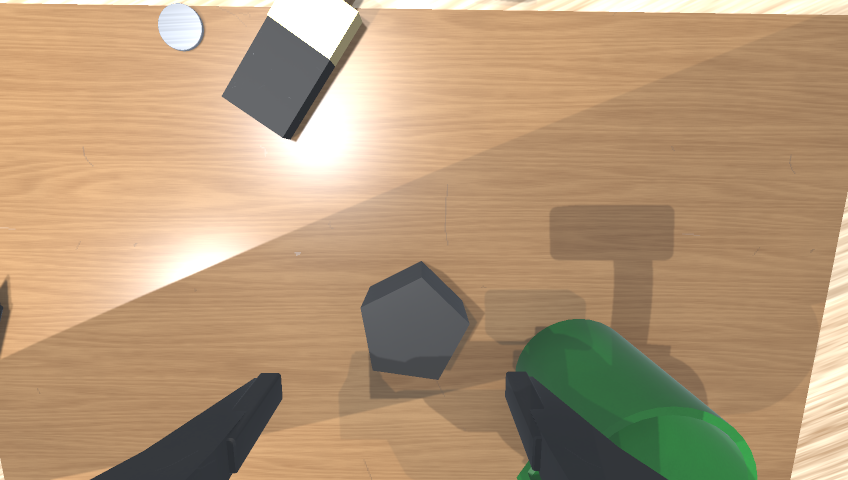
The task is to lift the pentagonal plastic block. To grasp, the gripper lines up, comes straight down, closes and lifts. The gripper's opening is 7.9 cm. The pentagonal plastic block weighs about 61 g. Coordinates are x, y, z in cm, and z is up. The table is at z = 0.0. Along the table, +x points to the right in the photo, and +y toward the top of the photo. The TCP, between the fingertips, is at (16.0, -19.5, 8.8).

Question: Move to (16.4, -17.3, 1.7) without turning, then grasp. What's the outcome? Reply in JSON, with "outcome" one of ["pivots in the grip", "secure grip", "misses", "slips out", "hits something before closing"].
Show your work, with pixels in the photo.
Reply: Open fingertips: (333, 274) and (484, 273)
Their height above the table: 1.7 cm
Way in: clear.
The fingers overlap it by 1.8 cm from their tips.
They meet a corner or a slope.
That's too steep for friction to hold.
Answer: {"outcome": "slips out"}

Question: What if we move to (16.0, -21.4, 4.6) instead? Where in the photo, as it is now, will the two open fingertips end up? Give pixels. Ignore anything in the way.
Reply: (316, 374) and (484, 373)

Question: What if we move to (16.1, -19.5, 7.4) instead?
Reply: (296, 367) and (499, 365)

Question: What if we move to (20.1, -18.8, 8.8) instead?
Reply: (396, 366) and (620, 365)

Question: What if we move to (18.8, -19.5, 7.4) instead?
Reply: (366, 366) and (569, 365)
